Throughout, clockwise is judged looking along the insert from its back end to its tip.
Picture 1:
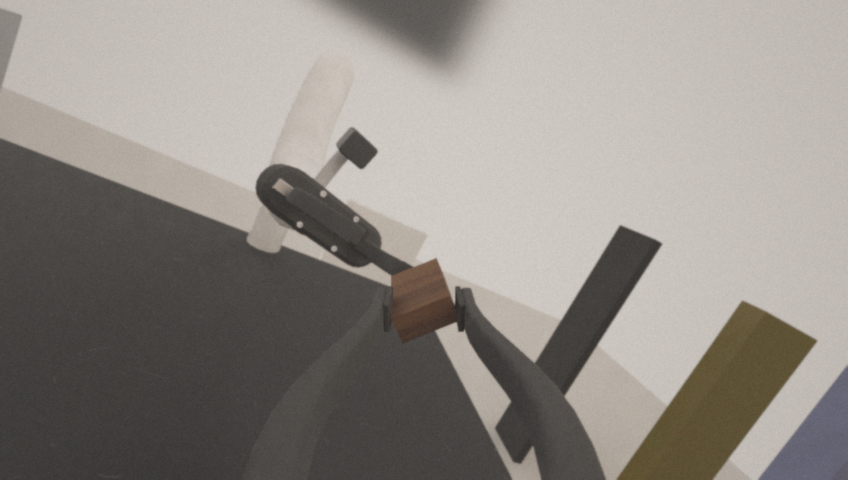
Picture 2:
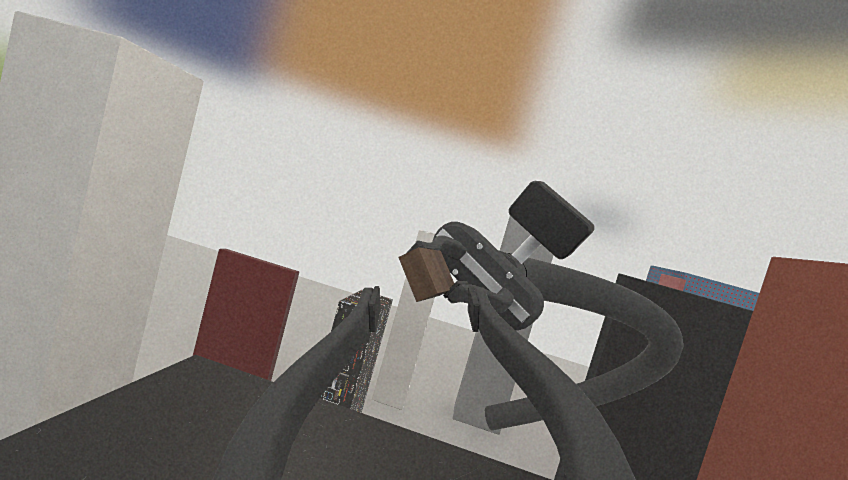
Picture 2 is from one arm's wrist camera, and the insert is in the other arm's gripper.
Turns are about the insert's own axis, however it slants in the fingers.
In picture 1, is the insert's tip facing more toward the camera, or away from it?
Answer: away
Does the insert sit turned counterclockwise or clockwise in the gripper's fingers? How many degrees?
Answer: counterclockwise, 22 degrees
